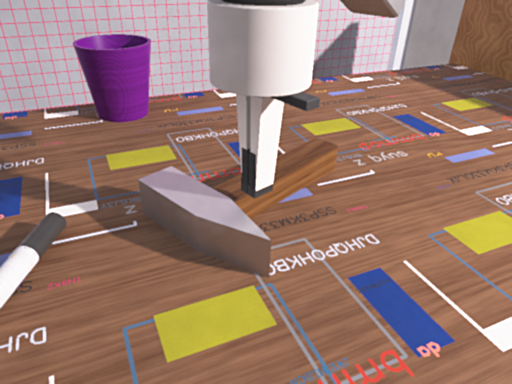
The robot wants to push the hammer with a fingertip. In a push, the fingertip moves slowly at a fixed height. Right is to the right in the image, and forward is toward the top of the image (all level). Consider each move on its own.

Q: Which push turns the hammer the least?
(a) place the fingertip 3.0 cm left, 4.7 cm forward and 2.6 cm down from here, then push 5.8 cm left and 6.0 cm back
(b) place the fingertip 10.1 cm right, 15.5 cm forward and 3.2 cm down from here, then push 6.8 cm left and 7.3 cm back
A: (b)

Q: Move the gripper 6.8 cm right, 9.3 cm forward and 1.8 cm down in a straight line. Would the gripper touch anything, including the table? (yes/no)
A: yes

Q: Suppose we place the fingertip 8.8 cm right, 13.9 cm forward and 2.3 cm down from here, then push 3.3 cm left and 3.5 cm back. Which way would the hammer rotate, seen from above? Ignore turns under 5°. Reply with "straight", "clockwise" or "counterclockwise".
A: straight

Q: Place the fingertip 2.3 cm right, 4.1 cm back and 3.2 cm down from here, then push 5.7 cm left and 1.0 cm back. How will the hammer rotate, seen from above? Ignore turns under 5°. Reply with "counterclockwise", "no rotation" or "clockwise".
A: clockwise

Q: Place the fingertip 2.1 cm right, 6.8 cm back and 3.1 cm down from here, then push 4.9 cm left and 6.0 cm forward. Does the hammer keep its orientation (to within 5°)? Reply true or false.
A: true
